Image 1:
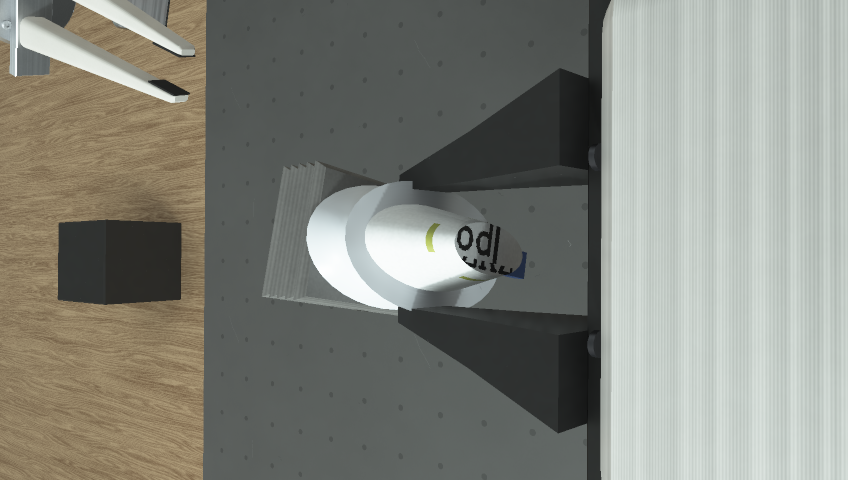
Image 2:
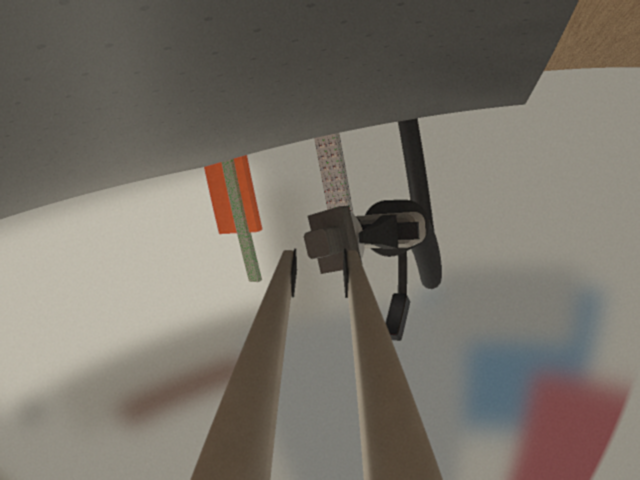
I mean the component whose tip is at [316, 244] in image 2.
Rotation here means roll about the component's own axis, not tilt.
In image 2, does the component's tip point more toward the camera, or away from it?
Toward
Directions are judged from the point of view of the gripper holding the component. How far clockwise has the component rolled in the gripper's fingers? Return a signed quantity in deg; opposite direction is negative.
10
